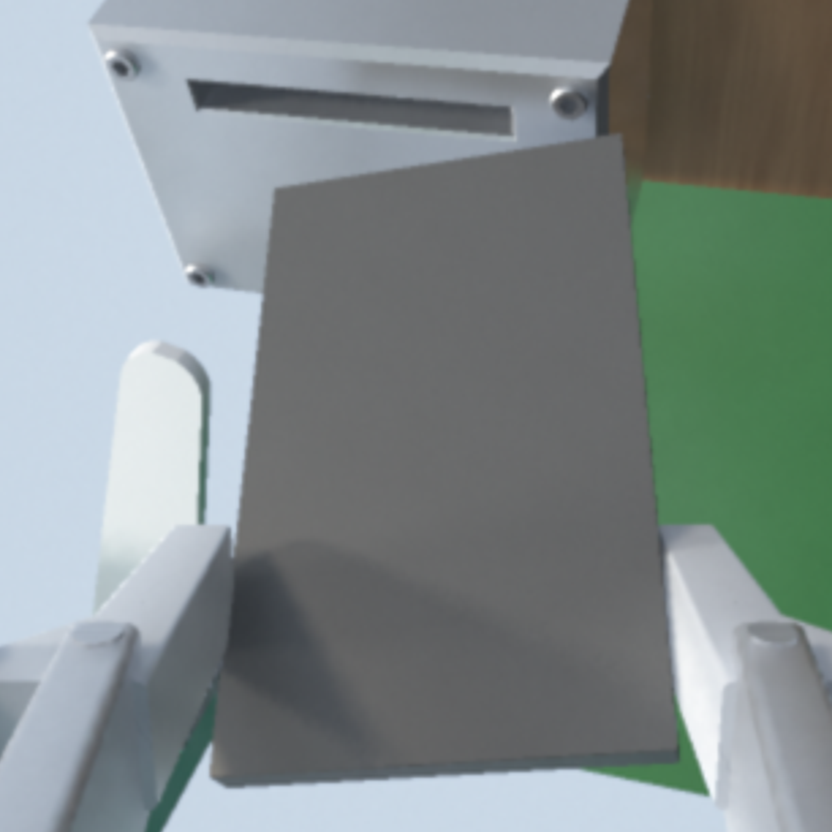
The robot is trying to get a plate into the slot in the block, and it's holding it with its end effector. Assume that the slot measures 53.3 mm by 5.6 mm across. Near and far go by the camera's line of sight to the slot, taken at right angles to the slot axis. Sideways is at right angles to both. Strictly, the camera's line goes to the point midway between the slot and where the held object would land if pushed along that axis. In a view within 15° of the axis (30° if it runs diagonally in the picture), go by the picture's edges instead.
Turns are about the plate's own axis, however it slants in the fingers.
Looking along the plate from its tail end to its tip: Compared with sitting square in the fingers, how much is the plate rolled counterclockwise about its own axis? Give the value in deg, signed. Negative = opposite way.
+12
